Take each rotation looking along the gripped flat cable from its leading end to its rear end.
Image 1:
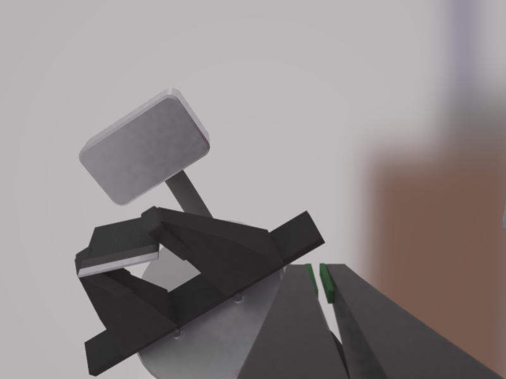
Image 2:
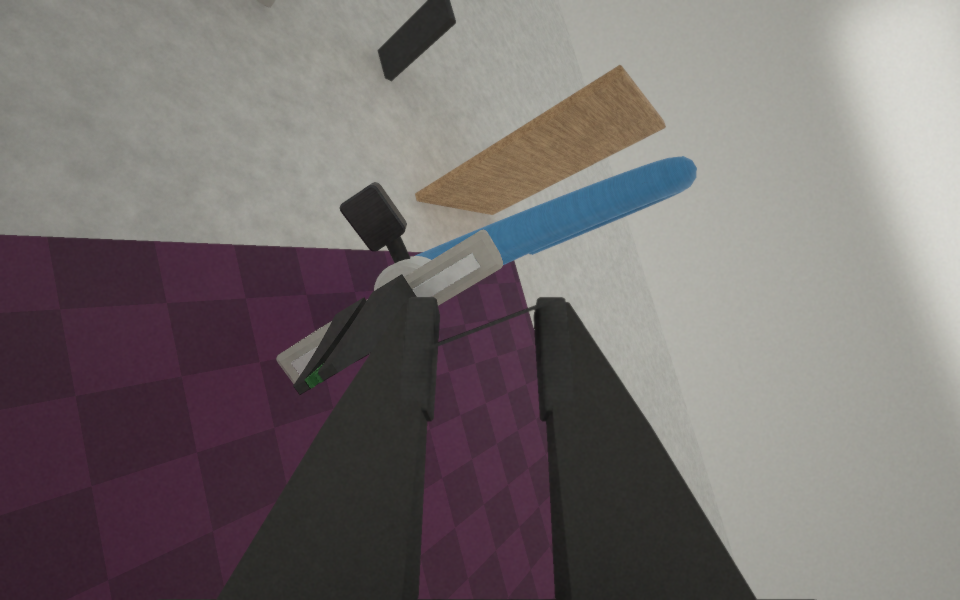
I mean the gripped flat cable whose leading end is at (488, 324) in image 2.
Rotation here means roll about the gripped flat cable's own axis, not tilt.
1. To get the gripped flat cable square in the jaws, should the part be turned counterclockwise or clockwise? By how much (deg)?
21° counterclockwise

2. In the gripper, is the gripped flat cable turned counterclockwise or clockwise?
Clockwise
